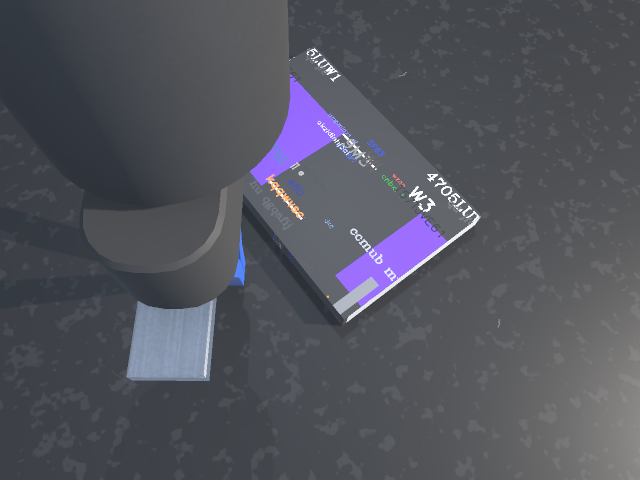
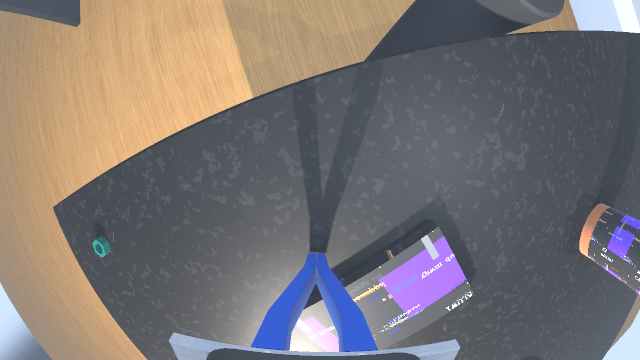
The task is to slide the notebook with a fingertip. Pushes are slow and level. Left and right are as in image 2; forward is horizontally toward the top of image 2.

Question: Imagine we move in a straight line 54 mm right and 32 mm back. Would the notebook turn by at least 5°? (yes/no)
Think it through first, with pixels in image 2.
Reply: The push goes from (316, 261) to (390, 294).
In image 2, it goes mostly right.
The center of mass is at (385, 306).
The push's line passes above the center of mass.
Pushing right, above the center of mass, turns it clockwise.
Answer: yes
